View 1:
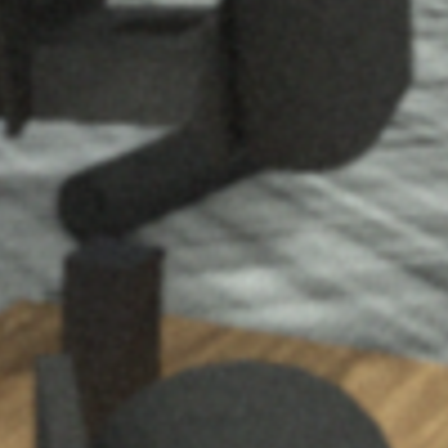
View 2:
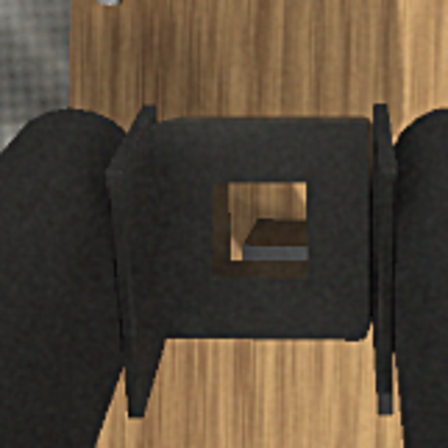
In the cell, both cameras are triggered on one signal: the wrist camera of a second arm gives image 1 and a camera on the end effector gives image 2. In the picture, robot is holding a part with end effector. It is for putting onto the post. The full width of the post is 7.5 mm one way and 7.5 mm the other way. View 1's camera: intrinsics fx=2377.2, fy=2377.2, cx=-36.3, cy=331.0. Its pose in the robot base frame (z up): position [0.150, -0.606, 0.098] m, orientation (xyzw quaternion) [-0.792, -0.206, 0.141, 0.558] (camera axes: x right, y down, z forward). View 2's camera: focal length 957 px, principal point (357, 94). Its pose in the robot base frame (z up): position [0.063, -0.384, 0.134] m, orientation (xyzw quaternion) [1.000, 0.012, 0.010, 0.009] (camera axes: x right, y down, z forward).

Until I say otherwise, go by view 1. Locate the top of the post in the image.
(113, 251)

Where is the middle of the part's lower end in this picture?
(160, 102)

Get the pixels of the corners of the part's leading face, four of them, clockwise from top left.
(28, 123), (110, 77), (288, 82), (217, 130)

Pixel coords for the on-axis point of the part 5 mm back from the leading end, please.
(157, 52)

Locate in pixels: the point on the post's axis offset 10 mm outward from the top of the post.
(116, 152)

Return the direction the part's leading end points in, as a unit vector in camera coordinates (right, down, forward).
[0.08, 0.95, 0.31]

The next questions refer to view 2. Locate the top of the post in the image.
(275, 280)

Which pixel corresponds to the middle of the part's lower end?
(273, 216)

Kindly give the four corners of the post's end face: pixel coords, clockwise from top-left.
(242, 245), (310, 246), (308, 314), (240, 313)

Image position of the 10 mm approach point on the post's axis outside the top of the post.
(268, 301)

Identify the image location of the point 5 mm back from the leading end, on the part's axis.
(264, 225)

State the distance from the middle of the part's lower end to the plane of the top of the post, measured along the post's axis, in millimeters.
13 mm

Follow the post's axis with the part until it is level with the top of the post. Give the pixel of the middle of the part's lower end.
(281, 199)

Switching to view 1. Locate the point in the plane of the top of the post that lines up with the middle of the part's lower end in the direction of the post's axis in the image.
(156, 228)

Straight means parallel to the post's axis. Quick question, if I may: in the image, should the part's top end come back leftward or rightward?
It should come back 5° rightward.

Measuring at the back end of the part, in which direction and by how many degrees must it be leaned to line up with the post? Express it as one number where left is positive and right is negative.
-5°

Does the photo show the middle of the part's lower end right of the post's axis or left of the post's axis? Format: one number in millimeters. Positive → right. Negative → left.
4

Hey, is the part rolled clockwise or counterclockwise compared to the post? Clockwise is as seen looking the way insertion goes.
Counterclockwise

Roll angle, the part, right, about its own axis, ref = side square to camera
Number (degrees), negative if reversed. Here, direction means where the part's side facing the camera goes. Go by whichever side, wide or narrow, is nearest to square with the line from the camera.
-24

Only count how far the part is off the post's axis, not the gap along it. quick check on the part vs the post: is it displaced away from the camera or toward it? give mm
away from the camera, 8 mm
